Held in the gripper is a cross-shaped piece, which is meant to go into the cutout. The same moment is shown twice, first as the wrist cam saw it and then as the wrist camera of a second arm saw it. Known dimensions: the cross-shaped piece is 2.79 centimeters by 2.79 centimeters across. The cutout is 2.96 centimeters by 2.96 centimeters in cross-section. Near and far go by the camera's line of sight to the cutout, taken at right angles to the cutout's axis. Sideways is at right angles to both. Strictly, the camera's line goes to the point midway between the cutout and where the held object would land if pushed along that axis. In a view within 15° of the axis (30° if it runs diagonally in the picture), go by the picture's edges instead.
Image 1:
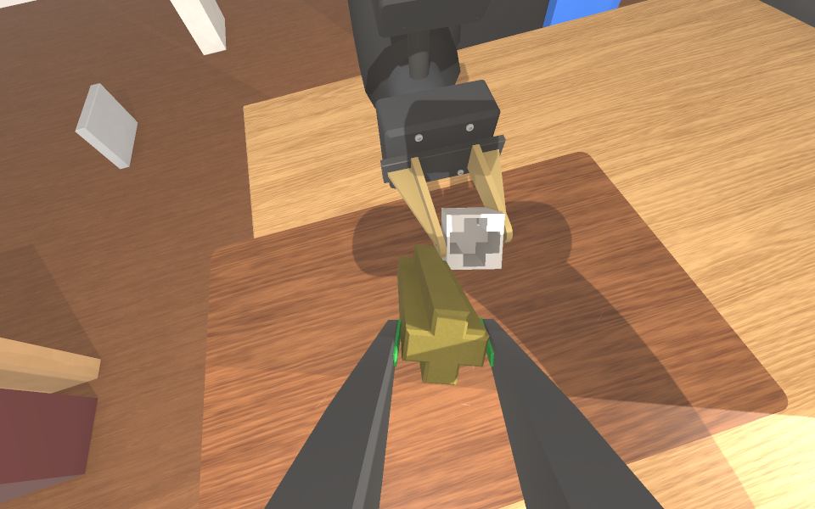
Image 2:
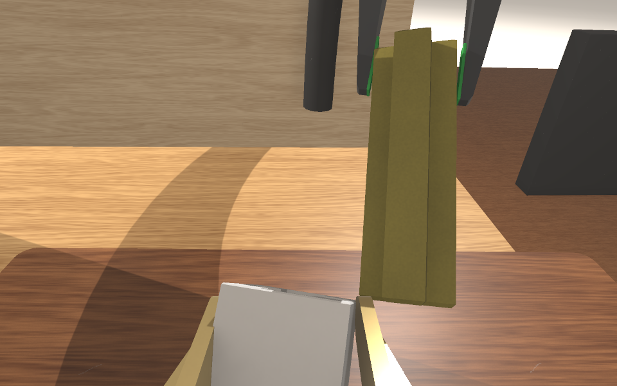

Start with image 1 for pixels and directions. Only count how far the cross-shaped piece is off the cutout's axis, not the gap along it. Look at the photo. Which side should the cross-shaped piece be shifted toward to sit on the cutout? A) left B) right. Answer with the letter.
B

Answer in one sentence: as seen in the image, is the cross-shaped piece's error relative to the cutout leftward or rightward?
Its error is leftward.

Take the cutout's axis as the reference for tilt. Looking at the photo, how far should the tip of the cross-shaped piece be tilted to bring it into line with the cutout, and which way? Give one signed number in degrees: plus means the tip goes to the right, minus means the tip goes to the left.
2.7°

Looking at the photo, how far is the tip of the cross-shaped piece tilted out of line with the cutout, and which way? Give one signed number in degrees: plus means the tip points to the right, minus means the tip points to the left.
-2.7°

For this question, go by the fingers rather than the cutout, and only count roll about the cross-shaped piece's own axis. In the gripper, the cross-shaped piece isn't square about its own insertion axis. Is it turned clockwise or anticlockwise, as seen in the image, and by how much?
clockwise, 9.6°

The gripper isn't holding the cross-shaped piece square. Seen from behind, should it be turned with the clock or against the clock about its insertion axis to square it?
It should be turned against the clock.

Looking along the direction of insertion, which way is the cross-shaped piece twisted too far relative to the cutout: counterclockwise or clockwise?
clockwise

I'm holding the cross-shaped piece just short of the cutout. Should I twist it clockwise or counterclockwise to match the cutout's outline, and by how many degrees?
Counterclockwise, 8.3 degrees.
